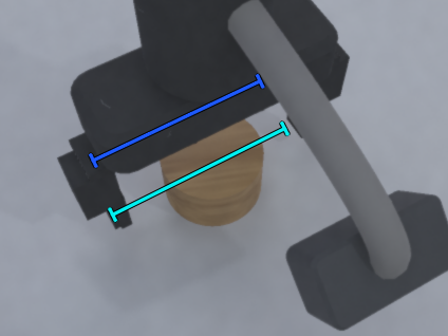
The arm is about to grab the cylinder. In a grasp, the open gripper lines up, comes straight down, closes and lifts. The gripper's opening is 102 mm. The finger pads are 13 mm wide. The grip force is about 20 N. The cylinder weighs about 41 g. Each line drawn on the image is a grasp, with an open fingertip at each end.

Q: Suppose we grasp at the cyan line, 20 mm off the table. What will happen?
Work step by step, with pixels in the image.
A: Open fingertips: [112, 214] and [284, 128]
Way in: clear.
The fingers overlap it by 11 mm from their tips.
Width at the pads: 52 mm
Once gripped, the pads press on it head-on.
Weight: about 41 g
Center of mass: [212, 168], 0 mm horizontally from the middle of where it's gripped
The pads can hold that.
Answer: It's held firmly, and lifts cleanly.
